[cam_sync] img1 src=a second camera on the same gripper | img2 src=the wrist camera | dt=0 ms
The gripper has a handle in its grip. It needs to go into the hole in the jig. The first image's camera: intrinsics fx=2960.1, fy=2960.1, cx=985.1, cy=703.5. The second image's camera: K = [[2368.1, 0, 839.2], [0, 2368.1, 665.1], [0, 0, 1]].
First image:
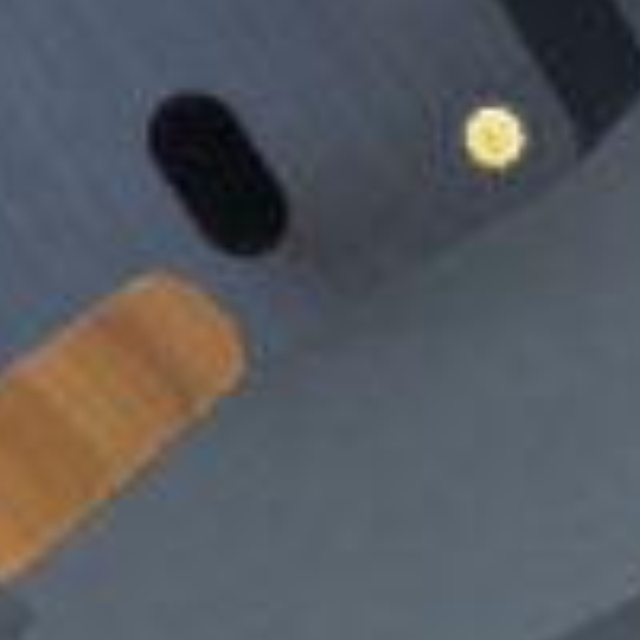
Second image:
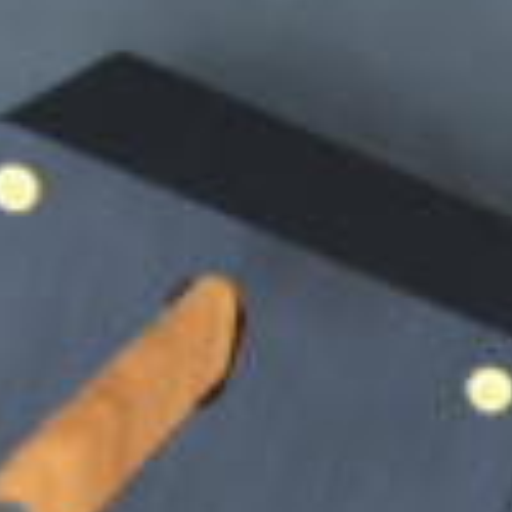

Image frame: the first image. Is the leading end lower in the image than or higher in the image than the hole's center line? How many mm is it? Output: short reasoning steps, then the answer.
Leading end at [204, 316], hole at [218, 175]
Gap along the axis ≈ 10.5 mm
Pushed straight in, it lands at [244, 285]
Its miss has a component of 110.0 px down in the image
Scale that way ≈ 13.09 px/mm
Offset = 110.0 / 13.09 = 8.4 mm
So: lower, 8.4 mm

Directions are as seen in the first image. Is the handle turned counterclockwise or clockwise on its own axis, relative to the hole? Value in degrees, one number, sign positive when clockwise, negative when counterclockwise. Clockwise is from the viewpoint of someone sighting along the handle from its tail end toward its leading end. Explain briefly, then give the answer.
Across its leading end, its midline runs from [176, 287] to [232, 345]
Matched to the hole, that would run from [182, 282] to [226, 350]
So it's rolled about 11° counterclockwise
So: -11
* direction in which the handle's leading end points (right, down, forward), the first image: [0.04, -0.35, 0.94]
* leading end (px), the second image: [221, 315]
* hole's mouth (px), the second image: [196, 345]
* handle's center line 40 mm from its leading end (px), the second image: [76, 463]
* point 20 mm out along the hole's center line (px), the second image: [132, 410]
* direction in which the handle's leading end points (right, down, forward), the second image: [0.04, -0.41, 0.91]
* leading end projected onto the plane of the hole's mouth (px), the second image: [252, 285]

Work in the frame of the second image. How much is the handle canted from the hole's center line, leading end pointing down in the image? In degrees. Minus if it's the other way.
0

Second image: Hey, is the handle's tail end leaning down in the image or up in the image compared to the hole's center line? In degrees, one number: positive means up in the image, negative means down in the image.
0
